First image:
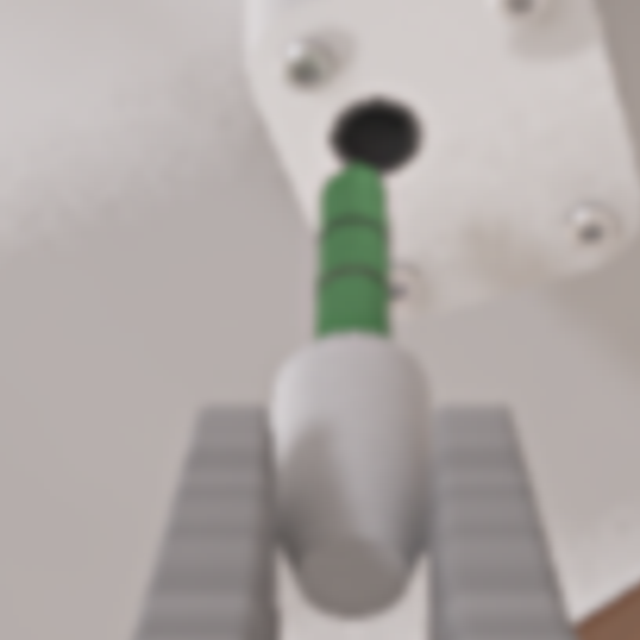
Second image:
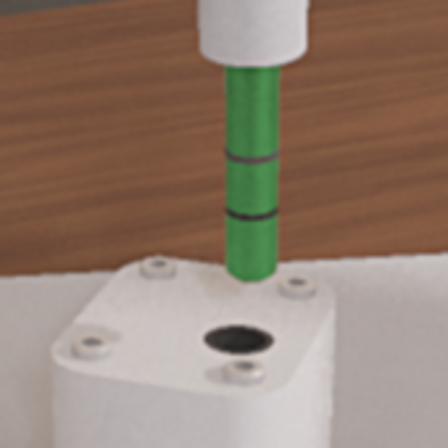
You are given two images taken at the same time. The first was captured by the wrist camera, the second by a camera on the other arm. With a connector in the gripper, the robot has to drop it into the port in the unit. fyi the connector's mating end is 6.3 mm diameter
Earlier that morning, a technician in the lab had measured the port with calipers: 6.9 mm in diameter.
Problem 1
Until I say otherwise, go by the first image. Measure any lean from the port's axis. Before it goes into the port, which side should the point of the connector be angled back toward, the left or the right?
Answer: It should be angled back toward the left.
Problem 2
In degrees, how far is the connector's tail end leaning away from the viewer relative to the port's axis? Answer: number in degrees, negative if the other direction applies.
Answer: -5
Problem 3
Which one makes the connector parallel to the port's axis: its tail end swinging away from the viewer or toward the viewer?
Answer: away
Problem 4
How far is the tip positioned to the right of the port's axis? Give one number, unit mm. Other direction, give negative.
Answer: -2.4
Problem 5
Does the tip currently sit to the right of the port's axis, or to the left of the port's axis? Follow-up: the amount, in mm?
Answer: left, 2.4 mm
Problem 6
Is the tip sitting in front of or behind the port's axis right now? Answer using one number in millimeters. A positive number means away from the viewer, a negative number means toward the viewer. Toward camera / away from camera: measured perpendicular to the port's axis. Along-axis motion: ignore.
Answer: -1.5
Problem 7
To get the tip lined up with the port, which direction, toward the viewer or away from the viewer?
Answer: away
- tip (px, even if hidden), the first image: [353, 193]
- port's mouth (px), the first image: [376, 137]
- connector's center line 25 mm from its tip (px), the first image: [353, 360]
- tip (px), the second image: [251, 274]
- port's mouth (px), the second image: [238, 339]
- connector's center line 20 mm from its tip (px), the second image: [251, 126]
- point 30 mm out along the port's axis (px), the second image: [242, 114]
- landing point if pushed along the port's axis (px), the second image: [249, 348]
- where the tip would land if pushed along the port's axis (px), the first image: [348, 126]
